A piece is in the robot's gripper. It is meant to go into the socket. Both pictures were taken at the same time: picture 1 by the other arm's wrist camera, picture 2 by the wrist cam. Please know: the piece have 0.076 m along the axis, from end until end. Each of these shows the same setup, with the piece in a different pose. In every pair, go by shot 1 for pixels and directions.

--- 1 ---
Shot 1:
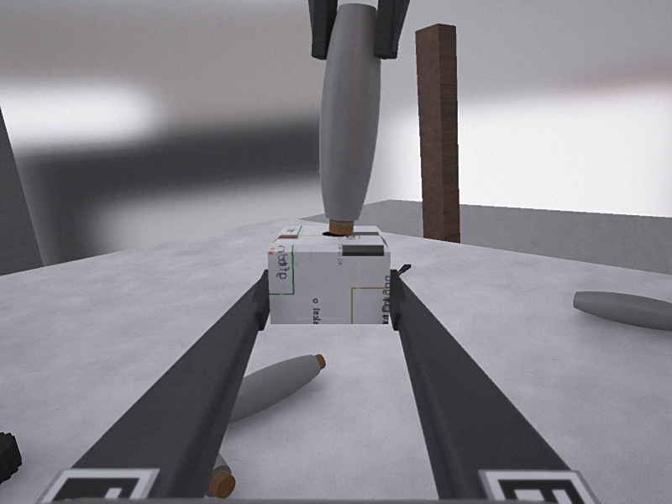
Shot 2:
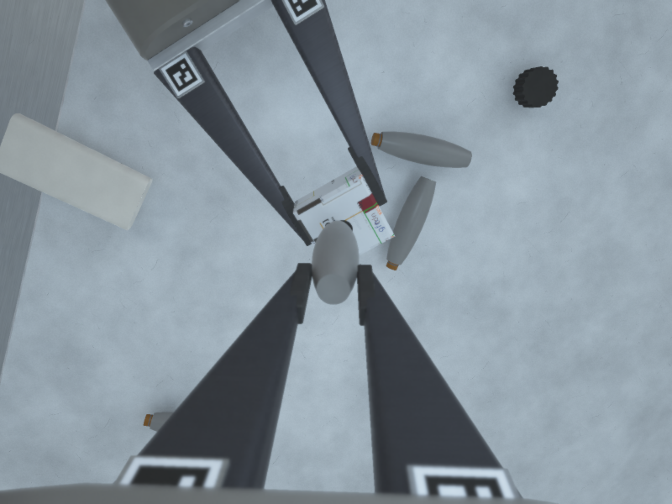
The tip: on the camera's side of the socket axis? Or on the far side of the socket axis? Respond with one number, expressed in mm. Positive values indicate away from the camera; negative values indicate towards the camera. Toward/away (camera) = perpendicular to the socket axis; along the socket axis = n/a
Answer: -2
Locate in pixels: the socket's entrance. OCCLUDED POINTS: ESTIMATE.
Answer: (336, 233)
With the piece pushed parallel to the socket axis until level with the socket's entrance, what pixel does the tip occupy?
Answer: (340, 234)
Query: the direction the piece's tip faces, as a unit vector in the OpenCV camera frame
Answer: [-0.07, 0.96, 0.28]

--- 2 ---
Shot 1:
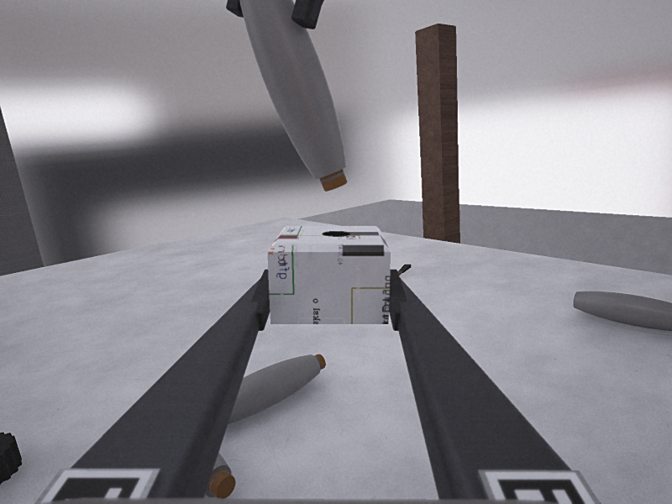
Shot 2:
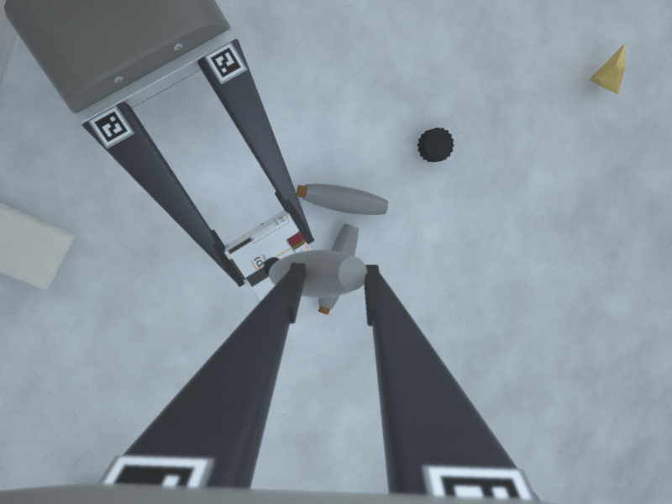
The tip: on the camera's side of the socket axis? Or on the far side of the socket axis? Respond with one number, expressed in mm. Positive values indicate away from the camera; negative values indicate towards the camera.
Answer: 0
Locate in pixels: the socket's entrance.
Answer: (336, 233)
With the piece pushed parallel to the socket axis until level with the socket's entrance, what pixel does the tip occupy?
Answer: (336, 233)
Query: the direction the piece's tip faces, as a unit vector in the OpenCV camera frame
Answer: [0.36, 0.90, 0.25]
